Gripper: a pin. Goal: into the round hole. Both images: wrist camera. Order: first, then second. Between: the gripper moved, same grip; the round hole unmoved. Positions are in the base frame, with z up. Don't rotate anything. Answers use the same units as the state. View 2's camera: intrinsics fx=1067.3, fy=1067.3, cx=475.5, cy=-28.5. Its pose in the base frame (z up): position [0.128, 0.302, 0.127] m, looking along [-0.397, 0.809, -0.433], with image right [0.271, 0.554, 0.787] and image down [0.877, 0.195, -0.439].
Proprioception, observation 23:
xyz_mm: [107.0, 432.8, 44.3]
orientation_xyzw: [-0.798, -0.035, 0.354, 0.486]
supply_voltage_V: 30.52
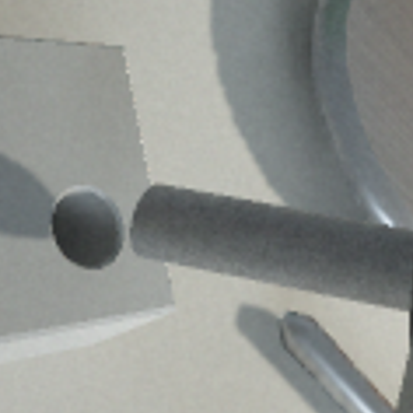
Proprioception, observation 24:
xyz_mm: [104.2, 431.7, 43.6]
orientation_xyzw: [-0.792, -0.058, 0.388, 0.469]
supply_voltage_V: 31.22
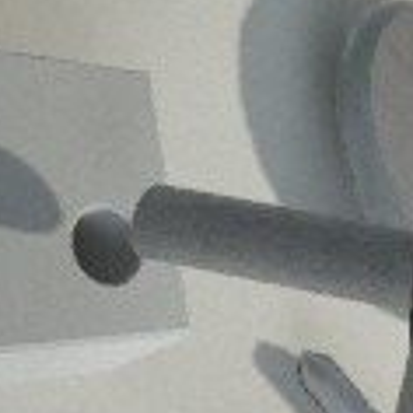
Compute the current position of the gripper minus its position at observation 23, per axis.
[-2.8, -1.1, -0.7]
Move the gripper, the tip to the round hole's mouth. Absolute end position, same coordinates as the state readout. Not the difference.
[104.5, 431.3, 33.7]
